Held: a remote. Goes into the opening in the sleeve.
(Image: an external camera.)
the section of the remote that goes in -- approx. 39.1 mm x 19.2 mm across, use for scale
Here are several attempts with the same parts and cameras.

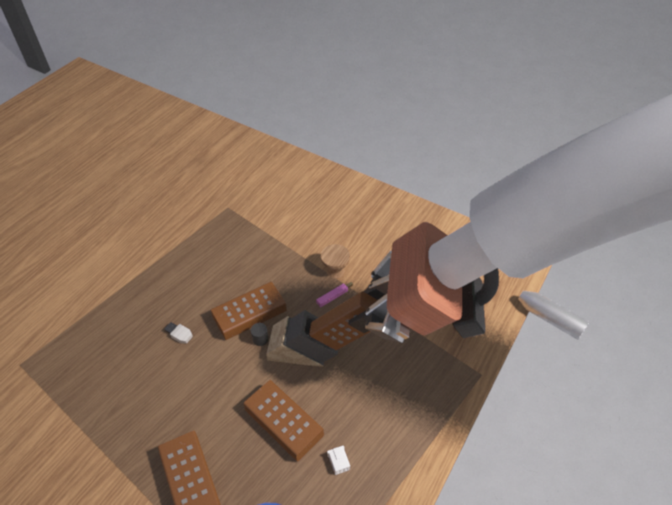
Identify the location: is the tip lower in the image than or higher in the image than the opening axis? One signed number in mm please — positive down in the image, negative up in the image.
5.3
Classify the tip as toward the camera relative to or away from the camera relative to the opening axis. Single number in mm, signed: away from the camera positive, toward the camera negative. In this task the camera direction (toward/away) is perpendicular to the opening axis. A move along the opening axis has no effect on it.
-6.4
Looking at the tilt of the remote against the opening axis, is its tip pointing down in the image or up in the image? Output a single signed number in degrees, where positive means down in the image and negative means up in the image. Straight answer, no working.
0
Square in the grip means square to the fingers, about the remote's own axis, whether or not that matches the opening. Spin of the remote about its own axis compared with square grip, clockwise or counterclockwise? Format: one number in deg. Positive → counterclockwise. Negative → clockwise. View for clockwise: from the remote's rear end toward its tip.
0
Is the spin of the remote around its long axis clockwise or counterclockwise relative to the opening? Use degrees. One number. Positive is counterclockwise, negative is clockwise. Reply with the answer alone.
0
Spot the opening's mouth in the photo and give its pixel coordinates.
(321, 332)

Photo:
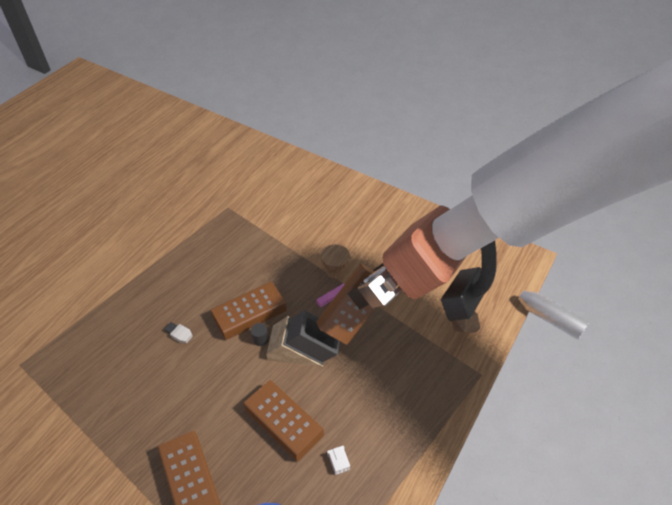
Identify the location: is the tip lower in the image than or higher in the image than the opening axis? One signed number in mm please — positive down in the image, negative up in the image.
6.6
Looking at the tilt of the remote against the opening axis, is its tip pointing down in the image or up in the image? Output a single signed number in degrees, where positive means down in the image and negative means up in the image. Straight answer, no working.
22
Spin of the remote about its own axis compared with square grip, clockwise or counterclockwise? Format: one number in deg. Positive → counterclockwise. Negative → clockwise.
32
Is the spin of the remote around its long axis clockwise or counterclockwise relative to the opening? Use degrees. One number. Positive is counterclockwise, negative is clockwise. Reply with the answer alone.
-2
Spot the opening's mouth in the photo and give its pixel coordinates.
(321, 332)

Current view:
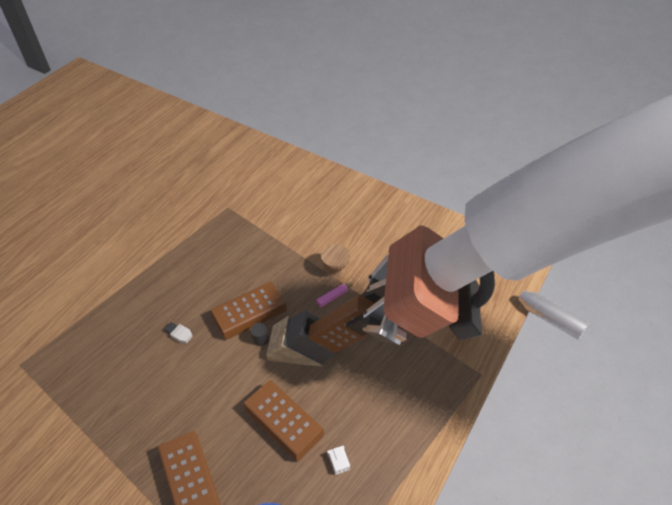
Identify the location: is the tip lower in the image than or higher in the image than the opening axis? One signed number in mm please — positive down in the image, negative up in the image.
7.2
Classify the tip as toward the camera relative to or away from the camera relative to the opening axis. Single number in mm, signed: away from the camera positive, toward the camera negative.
-3.7
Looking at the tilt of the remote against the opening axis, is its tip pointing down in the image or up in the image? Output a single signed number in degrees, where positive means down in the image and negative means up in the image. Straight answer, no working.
1
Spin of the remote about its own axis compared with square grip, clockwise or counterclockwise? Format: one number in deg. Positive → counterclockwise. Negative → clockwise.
0
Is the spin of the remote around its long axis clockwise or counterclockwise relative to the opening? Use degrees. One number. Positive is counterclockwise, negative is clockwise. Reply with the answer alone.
0
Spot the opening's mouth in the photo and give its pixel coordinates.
(321, 332)

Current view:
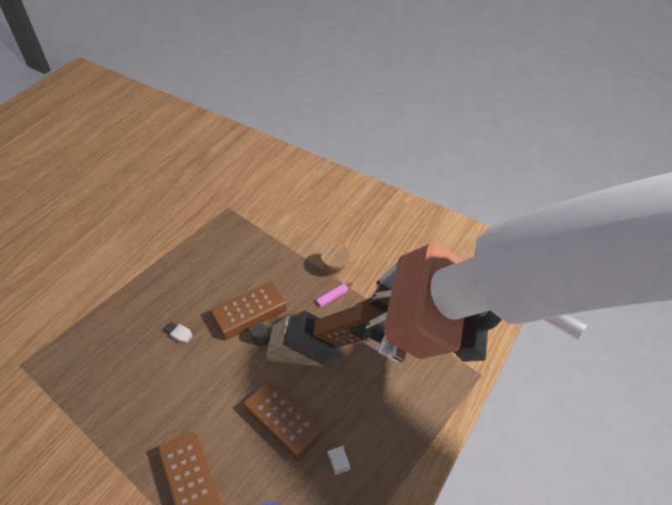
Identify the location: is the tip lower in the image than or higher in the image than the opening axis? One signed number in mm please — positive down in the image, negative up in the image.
5.0
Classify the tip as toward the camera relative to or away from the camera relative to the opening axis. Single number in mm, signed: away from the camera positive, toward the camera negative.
-4.0
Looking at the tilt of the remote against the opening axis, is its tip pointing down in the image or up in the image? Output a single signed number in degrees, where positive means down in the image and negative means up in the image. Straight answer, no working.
-7
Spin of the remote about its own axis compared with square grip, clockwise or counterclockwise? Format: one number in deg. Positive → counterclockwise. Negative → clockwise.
4
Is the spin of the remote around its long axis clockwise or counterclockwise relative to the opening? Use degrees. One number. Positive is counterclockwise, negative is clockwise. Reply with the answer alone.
5
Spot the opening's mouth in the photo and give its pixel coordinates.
(321, 332)

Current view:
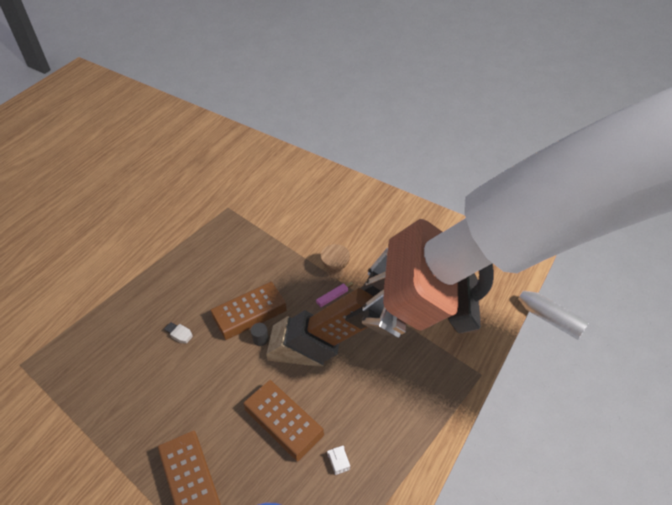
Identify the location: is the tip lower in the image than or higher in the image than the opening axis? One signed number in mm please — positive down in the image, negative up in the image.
0.0
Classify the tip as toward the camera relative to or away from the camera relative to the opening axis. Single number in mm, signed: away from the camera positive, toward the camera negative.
0.0
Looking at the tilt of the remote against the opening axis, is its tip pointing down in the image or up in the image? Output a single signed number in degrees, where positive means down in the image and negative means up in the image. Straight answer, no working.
0
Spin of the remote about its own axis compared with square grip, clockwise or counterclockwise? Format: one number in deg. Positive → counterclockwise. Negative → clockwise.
0
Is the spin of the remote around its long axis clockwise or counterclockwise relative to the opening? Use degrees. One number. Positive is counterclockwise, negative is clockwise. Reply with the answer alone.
0
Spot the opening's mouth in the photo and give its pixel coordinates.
(321, 332)

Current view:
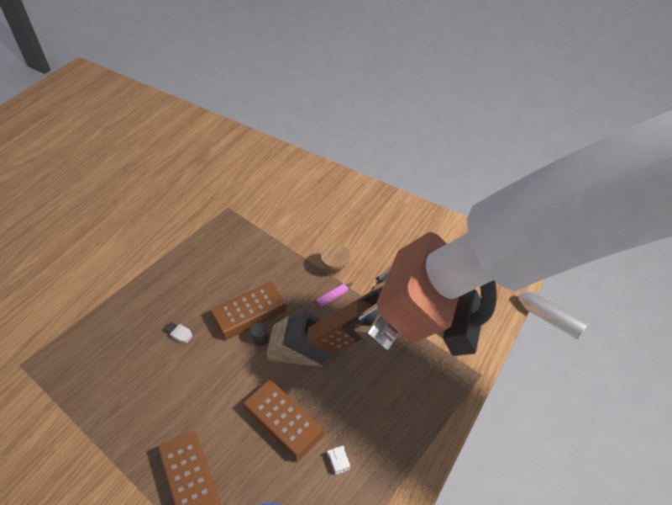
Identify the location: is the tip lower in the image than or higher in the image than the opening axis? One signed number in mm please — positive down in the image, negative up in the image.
8.1
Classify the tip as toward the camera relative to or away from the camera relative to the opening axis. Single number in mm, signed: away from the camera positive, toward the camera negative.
-10.7
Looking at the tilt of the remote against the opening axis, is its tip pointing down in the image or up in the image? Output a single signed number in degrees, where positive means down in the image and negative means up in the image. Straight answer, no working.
0
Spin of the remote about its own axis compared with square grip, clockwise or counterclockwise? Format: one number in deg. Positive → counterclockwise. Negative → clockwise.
20
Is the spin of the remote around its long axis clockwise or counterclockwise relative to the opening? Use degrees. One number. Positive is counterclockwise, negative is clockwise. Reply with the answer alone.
6
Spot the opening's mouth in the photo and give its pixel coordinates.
(321, 332)

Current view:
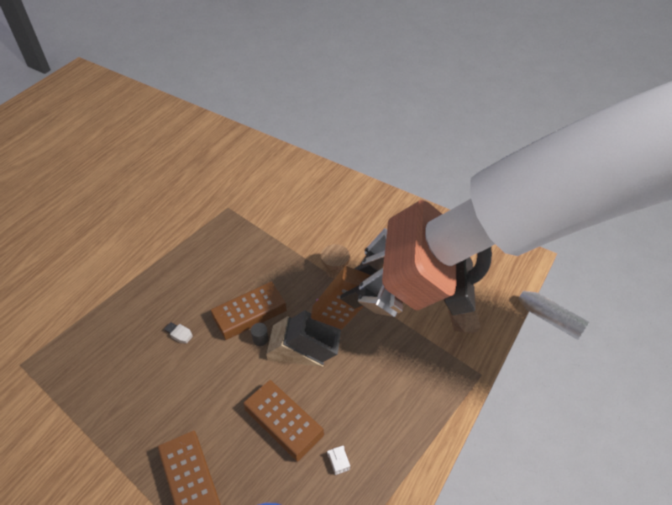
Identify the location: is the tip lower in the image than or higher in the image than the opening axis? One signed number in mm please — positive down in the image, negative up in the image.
-10.8
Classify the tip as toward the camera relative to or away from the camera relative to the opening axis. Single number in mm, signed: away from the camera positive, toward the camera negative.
10.5
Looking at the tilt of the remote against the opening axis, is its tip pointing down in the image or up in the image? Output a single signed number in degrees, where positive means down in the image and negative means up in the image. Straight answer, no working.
11
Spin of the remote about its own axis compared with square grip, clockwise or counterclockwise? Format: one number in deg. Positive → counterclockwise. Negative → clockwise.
0
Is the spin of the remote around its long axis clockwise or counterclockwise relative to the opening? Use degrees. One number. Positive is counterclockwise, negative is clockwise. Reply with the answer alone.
0
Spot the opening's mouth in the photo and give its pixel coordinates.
(321, 332)

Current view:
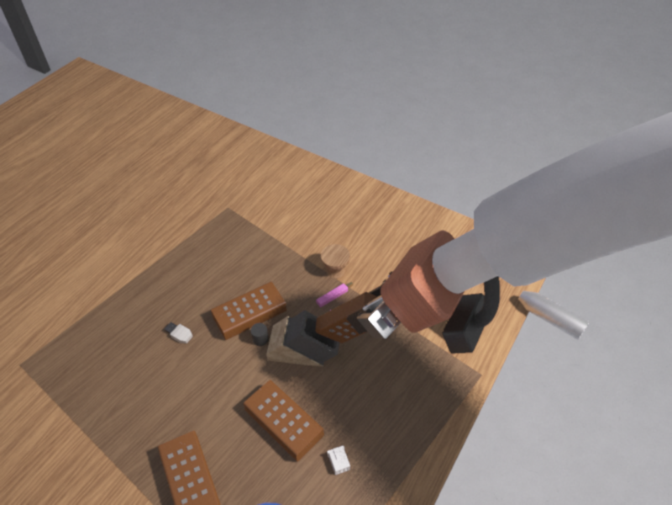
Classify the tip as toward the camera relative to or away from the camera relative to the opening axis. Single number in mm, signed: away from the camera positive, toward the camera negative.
7.9
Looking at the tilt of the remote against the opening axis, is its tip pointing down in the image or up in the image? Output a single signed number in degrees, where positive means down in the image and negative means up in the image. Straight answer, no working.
-2
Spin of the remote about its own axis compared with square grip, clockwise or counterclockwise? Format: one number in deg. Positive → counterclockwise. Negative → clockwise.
30
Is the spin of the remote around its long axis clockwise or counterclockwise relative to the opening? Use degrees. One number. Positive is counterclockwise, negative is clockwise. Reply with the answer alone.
6
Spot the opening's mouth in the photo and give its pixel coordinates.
(321, 332)
